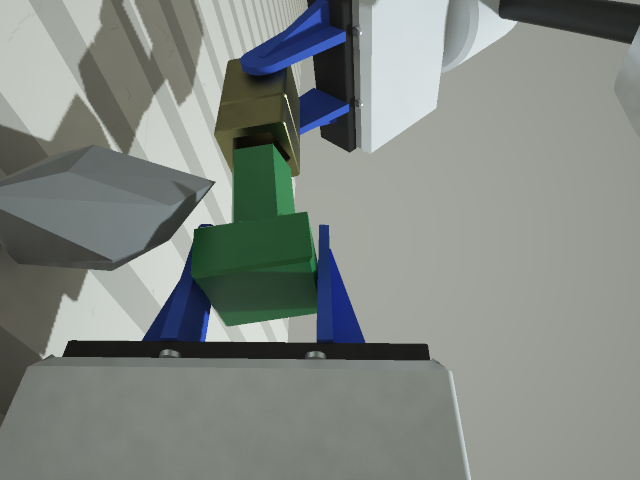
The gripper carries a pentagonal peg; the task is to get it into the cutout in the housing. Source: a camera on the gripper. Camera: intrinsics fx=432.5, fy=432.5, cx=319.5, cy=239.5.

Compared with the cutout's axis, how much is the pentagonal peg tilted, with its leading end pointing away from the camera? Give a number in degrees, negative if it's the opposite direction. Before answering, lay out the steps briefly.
If it were straight, the pentagonal peg would be seen about 43° from end-on
It's seen about 44° from end-on
Its rear end leans 44 - 43 = 1° further from the camera, so its leading end points nearer to the camera
=> -1
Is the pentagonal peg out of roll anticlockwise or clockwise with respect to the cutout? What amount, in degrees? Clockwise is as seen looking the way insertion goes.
clockwise, 4 degrees
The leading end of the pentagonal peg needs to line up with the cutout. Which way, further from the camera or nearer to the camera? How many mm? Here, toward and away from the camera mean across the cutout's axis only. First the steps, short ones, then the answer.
Leading end at (259, 166), cutout at (258, 155)
Gap along the axis ≈ 7.9 mm
Pushed straight in, it lands at (260, 151)
Its miss has a component of 4.2 px nearer to the camera
Scale that way ≈ 2.01 px/mm
Offset = 4.2 / 2.01 = 2.1 mm
=> further, 2.1 mm
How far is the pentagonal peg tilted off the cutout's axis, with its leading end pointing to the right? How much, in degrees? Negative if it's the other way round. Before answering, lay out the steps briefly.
Leading end at (259, 166)
50 mm back along its center line: (263, 283)
If it were straight, that would be at (249, 282)
The difference has a component of 14.7 px to the right
At about 3.39 px/mm, that's 14.7 / 3.39 = 4.3 mm
Its rear end leans asin(4.3 / 50) = 5° that way, so its leading end points to the left
=> -5
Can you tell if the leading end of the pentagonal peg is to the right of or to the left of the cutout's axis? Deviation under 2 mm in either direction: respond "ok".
ok
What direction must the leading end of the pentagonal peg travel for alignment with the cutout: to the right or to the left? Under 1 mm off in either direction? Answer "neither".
neither
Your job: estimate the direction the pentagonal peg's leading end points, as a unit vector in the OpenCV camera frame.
[-0.11, -0.80, 0.59]
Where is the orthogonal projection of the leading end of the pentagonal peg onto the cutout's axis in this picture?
(257, 170)
